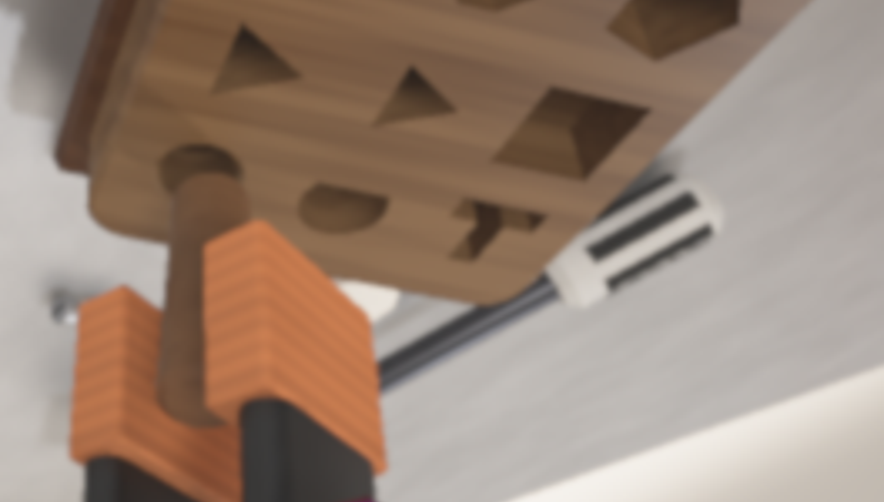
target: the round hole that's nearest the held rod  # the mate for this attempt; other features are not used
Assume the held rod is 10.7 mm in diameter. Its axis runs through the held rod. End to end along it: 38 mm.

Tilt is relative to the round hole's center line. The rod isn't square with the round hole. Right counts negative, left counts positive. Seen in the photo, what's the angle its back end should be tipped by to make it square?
-2.1°
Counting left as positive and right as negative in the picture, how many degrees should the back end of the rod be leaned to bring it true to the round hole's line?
-2.1°
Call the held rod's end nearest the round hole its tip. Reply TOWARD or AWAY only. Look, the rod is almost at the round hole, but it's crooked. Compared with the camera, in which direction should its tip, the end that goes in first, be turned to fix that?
TOWARD
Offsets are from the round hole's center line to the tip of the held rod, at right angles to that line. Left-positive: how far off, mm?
-2 mm
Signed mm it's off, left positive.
-2 mm
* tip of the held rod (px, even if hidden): (210, 200)
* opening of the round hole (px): (197, 176)
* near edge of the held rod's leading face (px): (211, 175)
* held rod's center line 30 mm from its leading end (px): (204, 355)
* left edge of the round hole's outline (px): (156, 177)
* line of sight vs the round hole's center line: 47.4 degrees
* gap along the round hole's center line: 0.005 m
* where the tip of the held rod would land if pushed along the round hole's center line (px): (210, 175)
